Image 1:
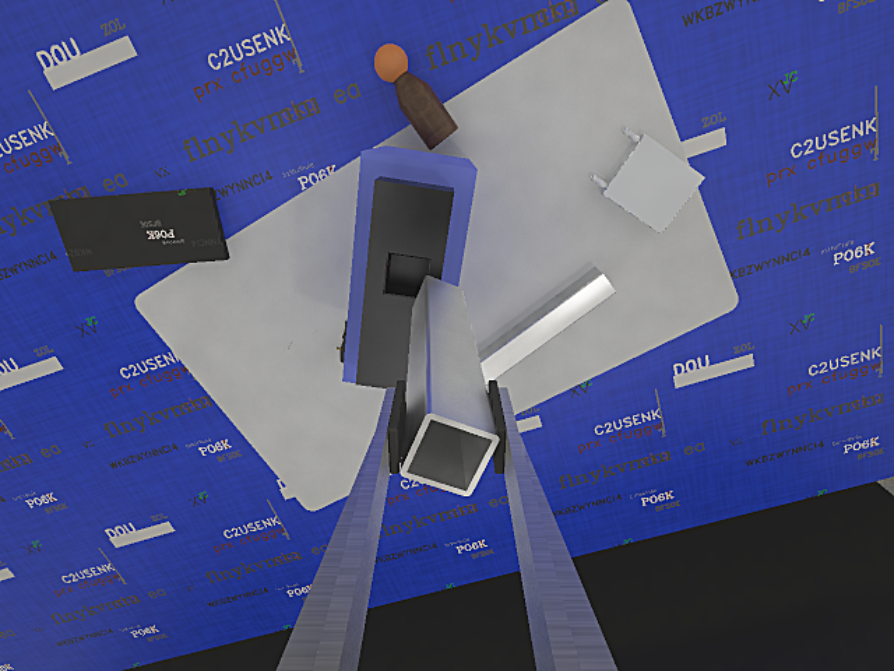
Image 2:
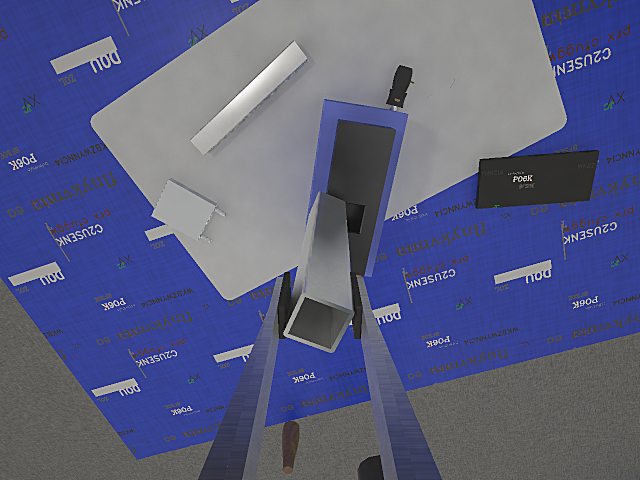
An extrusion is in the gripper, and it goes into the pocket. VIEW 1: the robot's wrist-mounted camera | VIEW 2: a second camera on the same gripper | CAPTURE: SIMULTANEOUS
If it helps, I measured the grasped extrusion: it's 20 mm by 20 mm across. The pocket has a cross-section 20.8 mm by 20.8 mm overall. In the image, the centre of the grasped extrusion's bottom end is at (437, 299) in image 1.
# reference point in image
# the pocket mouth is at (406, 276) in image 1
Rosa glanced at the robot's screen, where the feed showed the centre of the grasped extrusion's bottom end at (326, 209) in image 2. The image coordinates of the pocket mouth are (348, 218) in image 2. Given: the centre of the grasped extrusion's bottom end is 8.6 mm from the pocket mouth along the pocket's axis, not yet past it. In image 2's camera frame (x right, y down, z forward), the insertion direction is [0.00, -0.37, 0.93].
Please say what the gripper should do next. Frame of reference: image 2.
Swing the extrusion's back end 2 degrees right, pivoting on its leading end. Roll it 14 degrees counterclockwise, as seen from its back end. Shift the extrusion 14 mm right and 12 mm to the far side. Then slide it straight in.
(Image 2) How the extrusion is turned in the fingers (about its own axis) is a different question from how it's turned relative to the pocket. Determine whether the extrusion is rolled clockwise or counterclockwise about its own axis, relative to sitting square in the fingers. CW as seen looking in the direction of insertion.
Clockwise
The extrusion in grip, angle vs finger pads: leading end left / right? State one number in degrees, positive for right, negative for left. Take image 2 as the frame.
2
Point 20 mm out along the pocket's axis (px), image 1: (403, 288)
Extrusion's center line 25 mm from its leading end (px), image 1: (438, 316)
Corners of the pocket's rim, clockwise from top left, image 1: (388, 254), (429, 260), (424, 299), (384, 293)
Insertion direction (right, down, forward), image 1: [0.00, -0.37, 0.93]
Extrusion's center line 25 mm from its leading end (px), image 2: (326, 221)
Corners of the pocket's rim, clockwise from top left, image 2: (336, 202), (365, 206), (359, 233), (331, 229)
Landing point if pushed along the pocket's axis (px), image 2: (326, 205)
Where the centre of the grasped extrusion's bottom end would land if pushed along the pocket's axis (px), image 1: (437, 294)
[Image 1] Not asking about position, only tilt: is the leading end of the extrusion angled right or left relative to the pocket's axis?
Left
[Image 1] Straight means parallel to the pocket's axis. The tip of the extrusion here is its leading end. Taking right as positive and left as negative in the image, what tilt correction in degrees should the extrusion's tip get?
2°
